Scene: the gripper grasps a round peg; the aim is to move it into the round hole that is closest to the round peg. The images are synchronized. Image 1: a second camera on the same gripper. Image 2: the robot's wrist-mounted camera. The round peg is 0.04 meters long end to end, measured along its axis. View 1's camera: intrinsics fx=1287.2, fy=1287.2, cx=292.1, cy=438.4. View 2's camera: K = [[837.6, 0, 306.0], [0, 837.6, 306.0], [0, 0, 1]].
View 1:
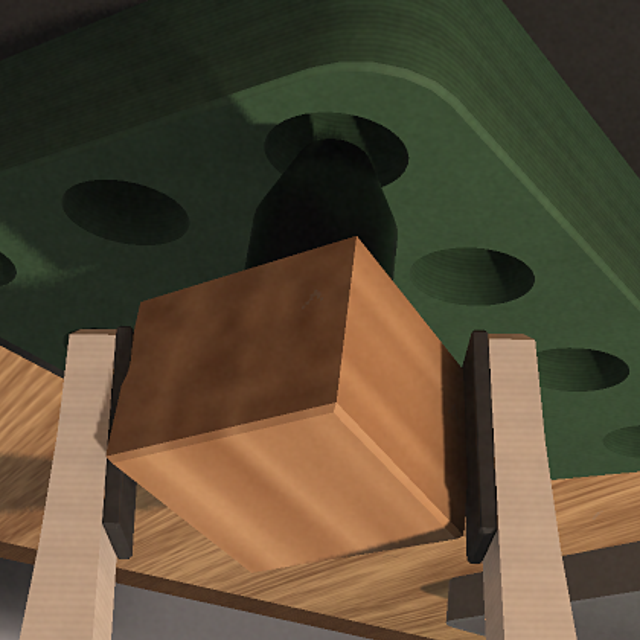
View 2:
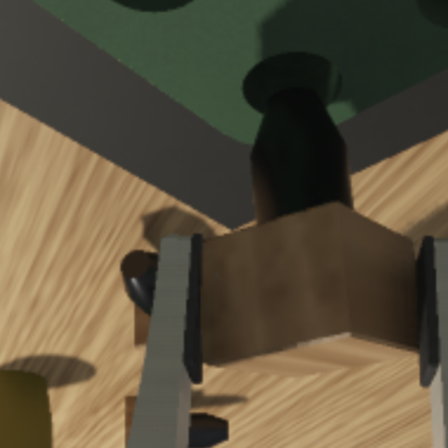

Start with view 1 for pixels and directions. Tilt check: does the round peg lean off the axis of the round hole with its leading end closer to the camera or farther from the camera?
farther
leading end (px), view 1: [334, 166]
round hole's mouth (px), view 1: [336, 154]
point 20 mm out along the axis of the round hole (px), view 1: [315, 327]
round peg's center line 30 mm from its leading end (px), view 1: [300, 407]
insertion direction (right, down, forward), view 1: [0.12, -0.94, 0.33]
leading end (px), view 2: [293, 100]
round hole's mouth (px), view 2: [292, 87]
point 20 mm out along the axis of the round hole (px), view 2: [303, 199]
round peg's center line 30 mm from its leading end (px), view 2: [312, 291]
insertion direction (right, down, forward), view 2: [-0.09, -0.90, 0.42]
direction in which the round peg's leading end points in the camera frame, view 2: [-0.09, -0.97, 0.23]
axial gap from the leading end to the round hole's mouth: 1.9 mm
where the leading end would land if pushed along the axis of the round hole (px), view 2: [292, 90]
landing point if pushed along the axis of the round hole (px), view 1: [335, 150]

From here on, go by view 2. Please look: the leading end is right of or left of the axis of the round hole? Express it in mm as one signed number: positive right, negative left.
0.0
